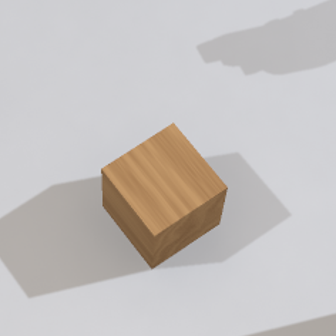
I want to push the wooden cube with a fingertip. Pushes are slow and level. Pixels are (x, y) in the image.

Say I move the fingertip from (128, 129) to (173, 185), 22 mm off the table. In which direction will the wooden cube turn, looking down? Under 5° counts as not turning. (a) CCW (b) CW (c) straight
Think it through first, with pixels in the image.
In the image, it goes mostly down.
The center of mass is at (162, 197).
The push's line passes right of the center of mass.
Pushing down, right of the center of mass, turns it clockwise.
Answer: b
